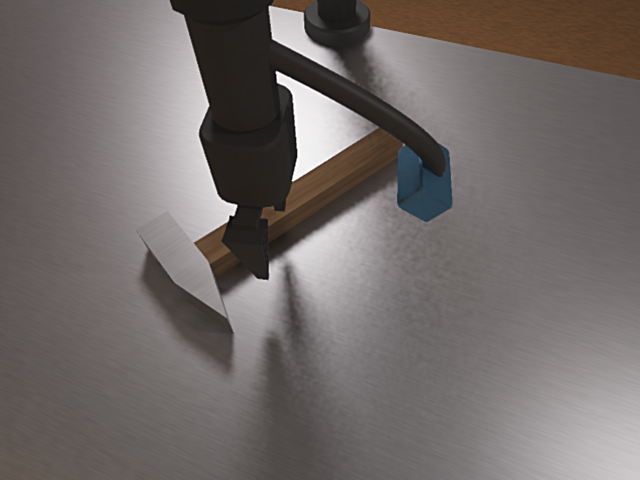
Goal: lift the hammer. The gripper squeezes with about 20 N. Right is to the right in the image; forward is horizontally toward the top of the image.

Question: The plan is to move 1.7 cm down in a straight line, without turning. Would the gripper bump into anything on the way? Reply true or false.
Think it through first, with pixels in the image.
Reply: Path of the gripper's tip: [272, 241] to [274, 252]
Height above the table: 3.3 cm to 1.6 cm
After 1.0 cm, a finger hits the hammer at [283, 216].
Answer: true
